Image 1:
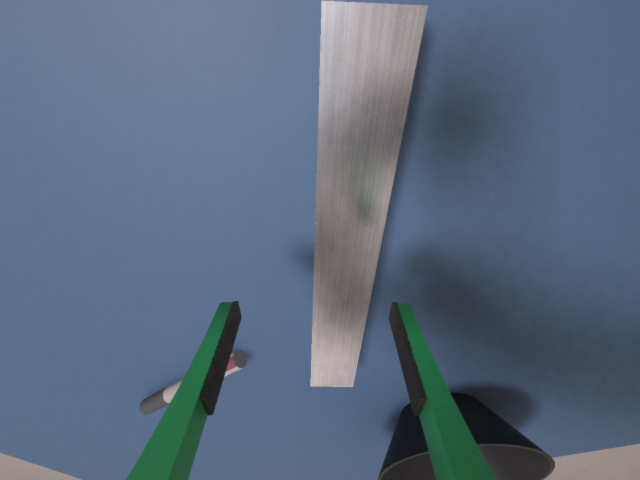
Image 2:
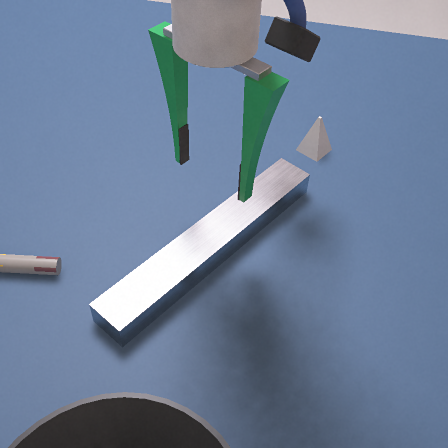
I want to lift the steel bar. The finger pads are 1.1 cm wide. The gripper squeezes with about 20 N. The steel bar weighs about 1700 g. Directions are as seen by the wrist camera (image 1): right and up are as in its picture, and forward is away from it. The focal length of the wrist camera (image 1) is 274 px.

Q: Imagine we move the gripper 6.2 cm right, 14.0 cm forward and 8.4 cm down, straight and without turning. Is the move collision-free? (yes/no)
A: no

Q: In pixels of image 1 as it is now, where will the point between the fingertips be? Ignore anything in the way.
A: (383, 360)
